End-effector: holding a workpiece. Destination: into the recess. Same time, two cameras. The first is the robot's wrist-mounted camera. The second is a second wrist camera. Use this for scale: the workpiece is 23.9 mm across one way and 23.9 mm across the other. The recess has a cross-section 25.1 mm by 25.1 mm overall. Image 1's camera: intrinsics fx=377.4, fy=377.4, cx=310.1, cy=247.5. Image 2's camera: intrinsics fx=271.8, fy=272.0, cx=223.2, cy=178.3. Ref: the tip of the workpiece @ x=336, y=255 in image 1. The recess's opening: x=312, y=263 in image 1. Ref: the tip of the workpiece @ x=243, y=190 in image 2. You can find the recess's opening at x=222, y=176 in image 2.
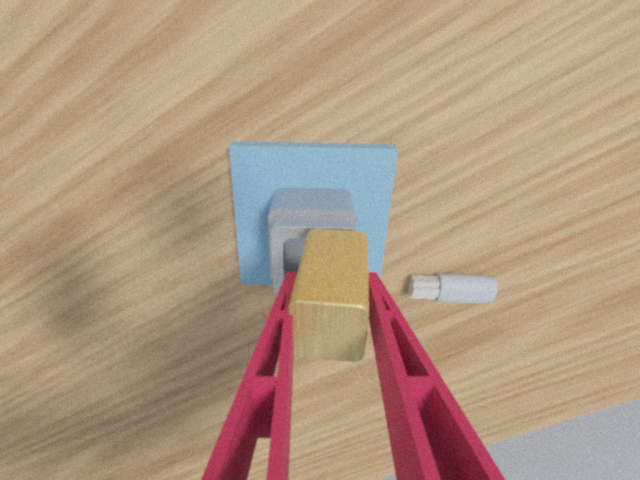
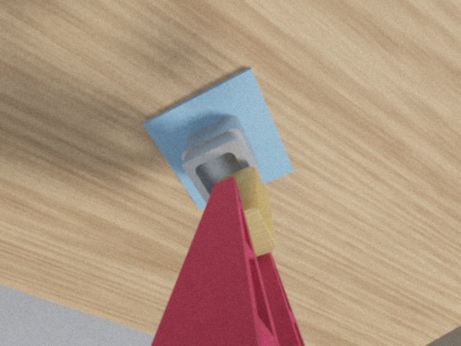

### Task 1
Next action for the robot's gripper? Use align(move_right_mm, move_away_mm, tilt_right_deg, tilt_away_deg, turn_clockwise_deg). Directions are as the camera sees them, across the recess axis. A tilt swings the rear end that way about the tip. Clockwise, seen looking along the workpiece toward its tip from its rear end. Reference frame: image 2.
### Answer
align(-12.0, -5.4, 5, 6, 1)
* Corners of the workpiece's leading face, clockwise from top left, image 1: x=308, y=228, x=367, y=232, x=363, y=279, x=308, y=276
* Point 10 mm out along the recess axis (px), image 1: x=312, y=276
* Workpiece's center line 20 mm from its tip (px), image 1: x=333, y=285
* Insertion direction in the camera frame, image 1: [0.00, -0.50, 0.87]
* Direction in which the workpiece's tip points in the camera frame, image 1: [0.12, -0.53, 0.84]
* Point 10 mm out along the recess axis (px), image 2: x=221, y=185
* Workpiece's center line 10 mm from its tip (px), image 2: x=243, y=198
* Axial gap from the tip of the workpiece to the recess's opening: 7.4 mm
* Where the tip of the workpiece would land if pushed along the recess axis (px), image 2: x=242, y=183
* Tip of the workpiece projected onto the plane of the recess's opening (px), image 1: x=335, y=246
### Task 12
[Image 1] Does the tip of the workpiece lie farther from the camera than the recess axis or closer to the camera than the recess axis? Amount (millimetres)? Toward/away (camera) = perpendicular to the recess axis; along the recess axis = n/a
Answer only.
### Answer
8.1 mm closer
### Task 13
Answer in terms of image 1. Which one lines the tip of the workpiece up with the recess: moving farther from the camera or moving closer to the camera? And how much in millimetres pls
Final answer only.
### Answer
8.1 mm farther
